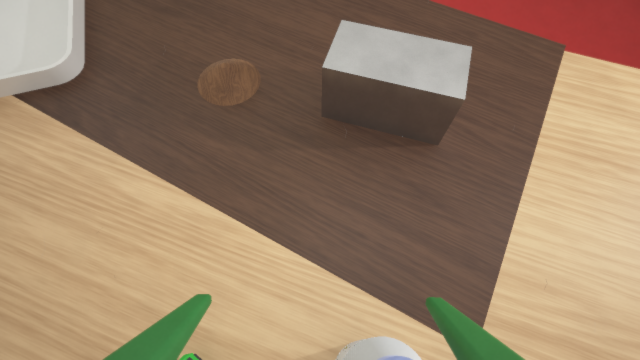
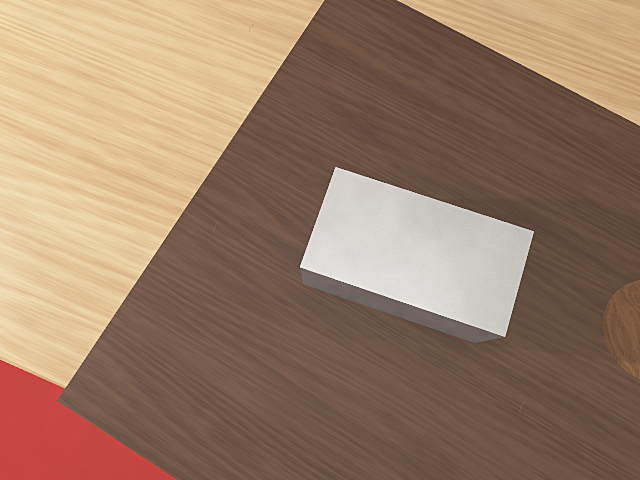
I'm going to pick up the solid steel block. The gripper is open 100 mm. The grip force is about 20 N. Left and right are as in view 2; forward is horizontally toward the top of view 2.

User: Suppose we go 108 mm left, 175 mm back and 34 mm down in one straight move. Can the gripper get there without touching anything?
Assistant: Yes.
